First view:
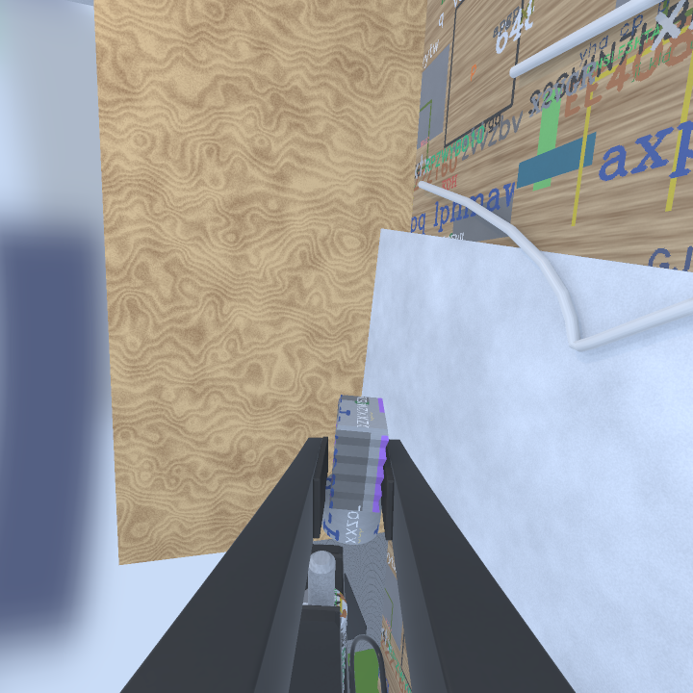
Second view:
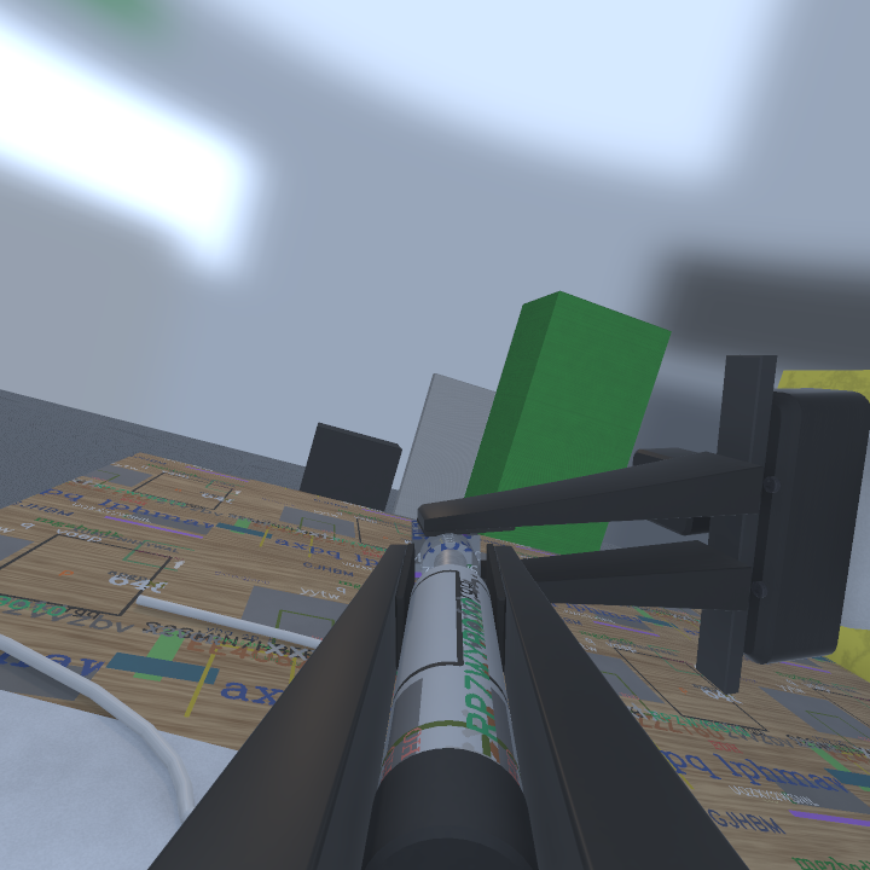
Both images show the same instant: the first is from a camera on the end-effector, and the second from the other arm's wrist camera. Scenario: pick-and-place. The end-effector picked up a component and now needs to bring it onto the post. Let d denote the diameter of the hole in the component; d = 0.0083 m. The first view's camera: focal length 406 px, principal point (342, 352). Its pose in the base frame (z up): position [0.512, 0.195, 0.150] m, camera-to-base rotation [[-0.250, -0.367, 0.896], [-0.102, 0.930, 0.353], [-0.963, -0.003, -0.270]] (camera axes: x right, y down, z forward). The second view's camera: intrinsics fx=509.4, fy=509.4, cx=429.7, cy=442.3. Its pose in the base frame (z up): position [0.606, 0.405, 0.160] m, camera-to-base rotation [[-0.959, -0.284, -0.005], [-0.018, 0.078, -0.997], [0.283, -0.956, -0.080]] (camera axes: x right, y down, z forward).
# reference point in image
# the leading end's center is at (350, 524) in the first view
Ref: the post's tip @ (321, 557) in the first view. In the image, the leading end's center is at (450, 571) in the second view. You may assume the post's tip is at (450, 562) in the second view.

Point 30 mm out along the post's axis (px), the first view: (322, 469)
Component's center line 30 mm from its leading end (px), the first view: (360, 421)
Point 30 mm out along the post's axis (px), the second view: (450, 522)
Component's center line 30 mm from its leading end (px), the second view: (441, 538)
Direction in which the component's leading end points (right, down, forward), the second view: [0.06, 0.10, -0.99]
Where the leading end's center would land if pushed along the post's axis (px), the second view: (450, 592)
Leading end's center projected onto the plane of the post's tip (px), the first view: (348, 559)

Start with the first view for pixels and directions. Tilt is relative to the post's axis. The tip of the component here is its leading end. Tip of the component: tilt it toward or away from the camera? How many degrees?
Away, 5°

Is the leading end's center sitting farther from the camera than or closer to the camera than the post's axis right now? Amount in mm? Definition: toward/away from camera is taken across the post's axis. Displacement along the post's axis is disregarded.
Closer, 0.3 mm

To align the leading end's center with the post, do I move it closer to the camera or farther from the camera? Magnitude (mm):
Farther, 0.3 mm

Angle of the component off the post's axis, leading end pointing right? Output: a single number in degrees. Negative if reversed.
-3

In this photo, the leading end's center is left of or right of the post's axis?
Right

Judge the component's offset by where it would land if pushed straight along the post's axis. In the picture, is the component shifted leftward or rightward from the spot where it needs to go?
It's shifted rightward.

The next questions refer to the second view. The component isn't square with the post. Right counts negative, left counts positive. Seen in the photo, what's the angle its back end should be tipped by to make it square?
-5°
